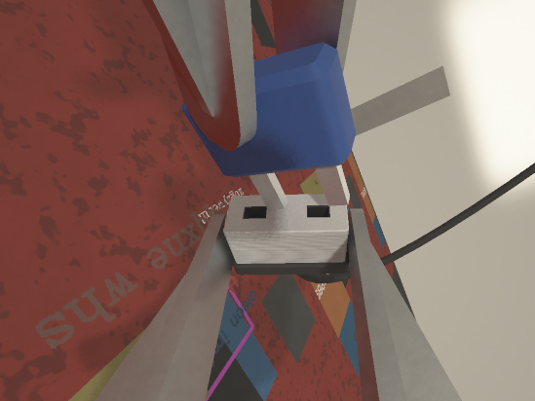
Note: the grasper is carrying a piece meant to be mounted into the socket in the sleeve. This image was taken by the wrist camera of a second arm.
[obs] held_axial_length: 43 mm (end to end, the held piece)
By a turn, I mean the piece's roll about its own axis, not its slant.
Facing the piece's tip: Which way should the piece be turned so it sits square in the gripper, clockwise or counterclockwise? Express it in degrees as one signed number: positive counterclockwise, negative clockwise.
25

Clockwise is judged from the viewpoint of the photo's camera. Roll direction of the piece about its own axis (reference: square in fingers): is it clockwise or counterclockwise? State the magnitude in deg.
25 degrees counterclockwise

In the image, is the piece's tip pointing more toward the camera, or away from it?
Away

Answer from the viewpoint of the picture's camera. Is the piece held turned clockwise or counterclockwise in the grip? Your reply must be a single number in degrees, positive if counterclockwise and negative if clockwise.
25

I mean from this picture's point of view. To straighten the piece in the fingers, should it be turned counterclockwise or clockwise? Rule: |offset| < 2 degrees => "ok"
Clockwise
